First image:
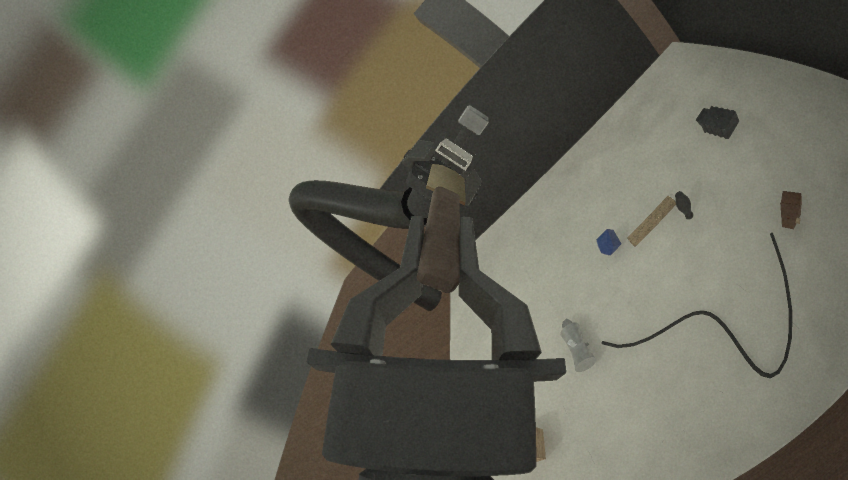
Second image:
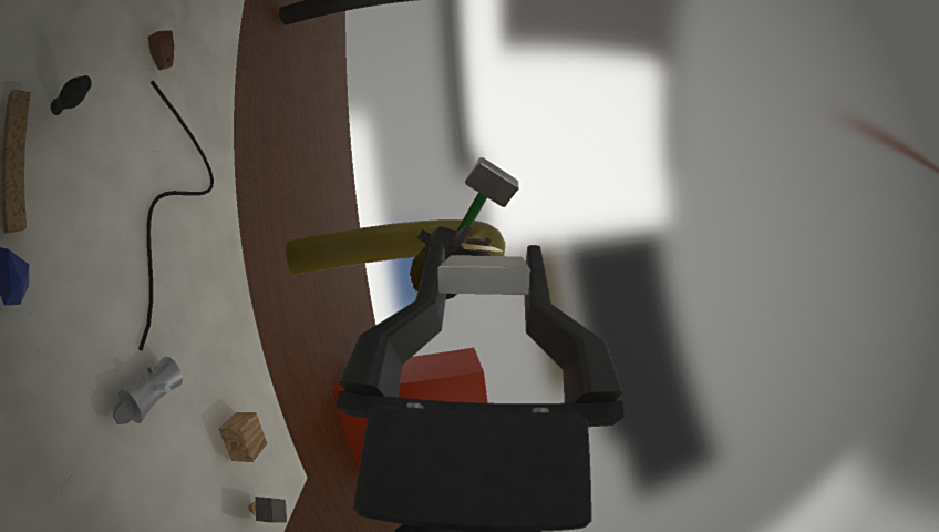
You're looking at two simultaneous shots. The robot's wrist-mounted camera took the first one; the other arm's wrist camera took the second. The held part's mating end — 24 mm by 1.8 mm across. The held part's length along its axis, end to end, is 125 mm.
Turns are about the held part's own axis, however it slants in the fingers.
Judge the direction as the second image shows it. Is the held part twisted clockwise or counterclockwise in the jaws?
Counterclockwise
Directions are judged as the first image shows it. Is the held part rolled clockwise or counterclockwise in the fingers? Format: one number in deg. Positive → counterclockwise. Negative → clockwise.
-25
